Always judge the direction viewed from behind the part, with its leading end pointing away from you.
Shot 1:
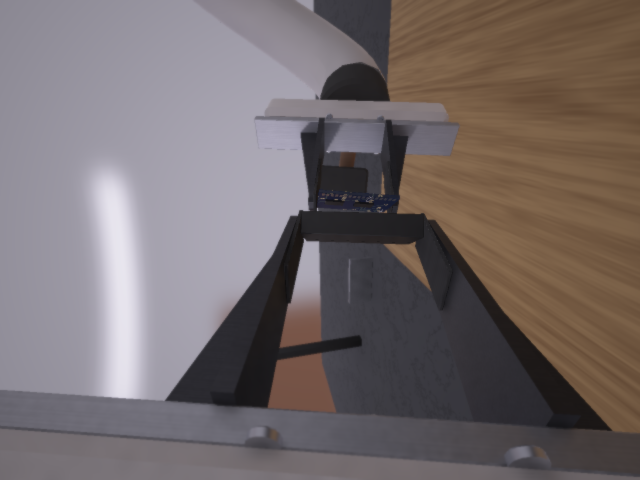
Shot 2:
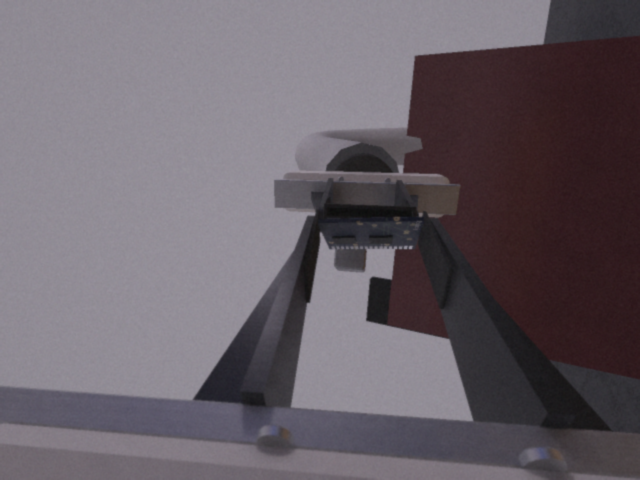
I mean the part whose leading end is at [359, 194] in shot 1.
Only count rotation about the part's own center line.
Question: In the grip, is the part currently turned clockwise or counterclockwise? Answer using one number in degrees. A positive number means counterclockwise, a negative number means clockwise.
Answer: 0.0
